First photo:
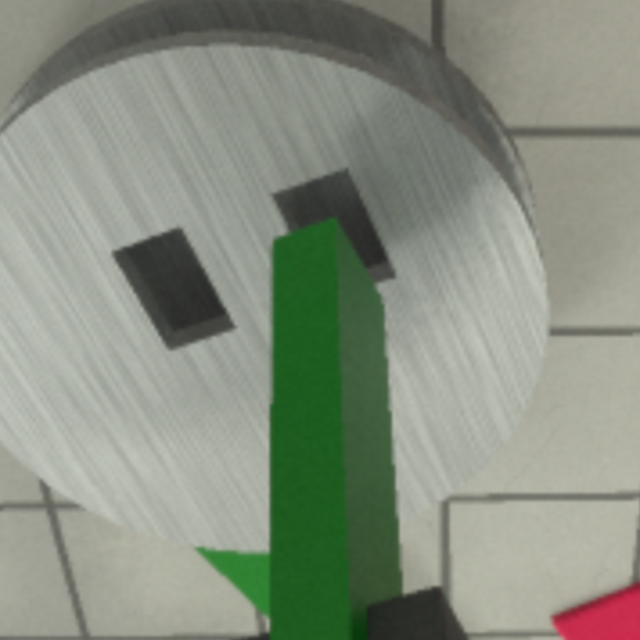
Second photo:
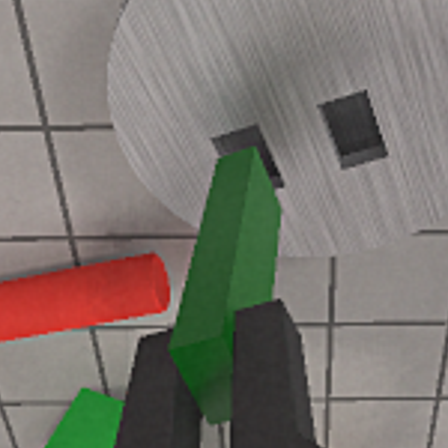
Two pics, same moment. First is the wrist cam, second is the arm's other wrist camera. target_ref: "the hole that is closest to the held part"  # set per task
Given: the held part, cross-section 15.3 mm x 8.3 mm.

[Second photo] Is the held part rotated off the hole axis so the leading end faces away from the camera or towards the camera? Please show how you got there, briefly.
Leading end at (250, 183)
50 mm back along its center line: (225, 327)
If it were straight, that would be at (245, 370)
The difference has a component of 38.0 px towards the camera
At about 4.11 px/mm, that's 38.0 / 4.11 = 9.2 mm
Its back end leans asin(9.2 / 50) = 11° that way, so its leading end points away from the camera
Final answer: away
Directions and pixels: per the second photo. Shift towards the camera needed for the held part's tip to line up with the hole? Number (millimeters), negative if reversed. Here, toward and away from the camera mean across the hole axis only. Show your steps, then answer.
The second photo: leading end at (250, 183), hole at (248, 163)
The first photo: leading end at (329, 269), hole at (335, 236)
Let g be the gap along the axis, d the offset away from the second photo's camera, and s the offset to the right in the second photo
s ≈ 0.4 mm
In the second photo it looks 4.3 mm out along the axis: 0.6 g + 0.8 d = 4.3
In the first photo it looks 4.2 mm out along the axis: 0.51 g - 0.86 d + 0.07 s = 4.2
Solving: g = 7.6 mm, d = -0.3 mm
Final answer: -0.3
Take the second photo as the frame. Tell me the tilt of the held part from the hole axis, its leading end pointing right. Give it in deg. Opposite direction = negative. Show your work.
Leading end at (250, 183)
50 mm back along its center line: (225, 327)
If it were straight, that would be at (245, 370)
The difference has a component of 21.5 px left
At about 6.17 px/mm, that's 21.5 / 6.17 = 3.5 mm
Its back end leans asin(3.5 / 50) = 4° that way, so its leading end points right
Final answer: 4
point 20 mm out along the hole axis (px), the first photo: (326, 322)
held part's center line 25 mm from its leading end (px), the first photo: (333, 420)
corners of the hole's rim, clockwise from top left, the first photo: (270, 194), (347, 168), (397, 277), (323, 300)
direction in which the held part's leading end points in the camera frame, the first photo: [-0.06, -0.81, 0.58]
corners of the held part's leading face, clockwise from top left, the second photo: (217, 158), (255, 145), (282, 208), (245, 220)
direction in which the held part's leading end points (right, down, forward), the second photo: [0.06, -0.54, 0.84]
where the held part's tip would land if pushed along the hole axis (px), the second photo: (250, 161)
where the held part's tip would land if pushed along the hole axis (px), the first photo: (332, 238)
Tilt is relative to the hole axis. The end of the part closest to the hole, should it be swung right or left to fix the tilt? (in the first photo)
It should be swung right.
